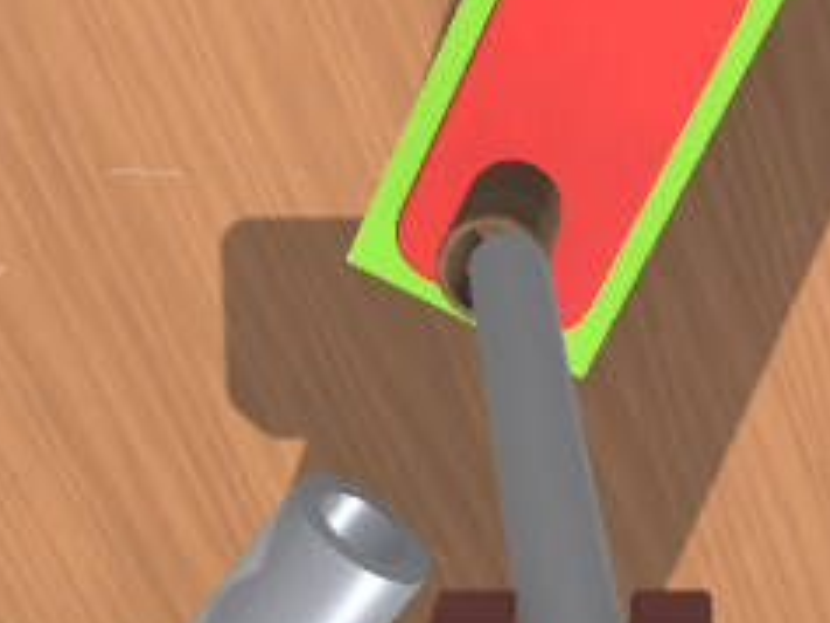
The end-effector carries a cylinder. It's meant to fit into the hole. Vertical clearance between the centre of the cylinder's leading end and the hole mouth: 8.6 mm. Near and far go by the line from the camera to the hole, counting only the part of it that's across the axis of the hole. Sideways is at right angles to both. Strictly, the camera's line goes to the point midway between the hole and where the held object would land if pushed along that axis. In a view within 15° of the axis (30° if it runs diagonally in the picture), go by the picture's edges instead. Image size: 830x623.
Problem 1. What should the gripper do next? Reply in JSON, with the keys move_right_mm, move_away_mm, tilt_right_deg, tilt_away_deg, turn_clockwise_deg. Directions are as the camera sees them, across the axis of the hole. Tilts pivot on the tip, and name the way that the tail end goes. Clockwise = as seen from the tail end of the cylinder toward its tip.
{"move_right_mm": -1.9, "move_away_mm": 3.7, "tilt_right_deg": -15, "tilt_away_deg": -13, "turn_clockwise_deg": 0}

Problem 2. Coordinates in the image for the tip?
(508, 267)

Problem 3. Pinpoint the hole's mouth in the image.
(490, 271)

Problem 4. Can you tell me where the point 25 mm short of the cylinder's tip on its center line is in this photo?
(528, 385)

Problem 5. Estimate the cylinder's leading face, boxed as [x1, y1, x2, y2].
[468, 232, 547, 301]

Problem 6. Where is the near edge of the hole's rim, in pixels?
(505, 228)

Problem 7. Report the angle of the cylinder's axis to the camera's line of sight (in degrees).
32.1

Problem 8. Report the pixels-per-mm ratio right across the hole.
7.8

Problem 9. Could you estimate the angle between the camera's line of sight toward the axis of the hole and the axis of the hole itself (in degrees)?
16.1

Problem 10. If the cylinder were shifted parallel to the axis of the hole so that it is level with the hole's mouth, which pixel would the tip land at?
(514, 250)
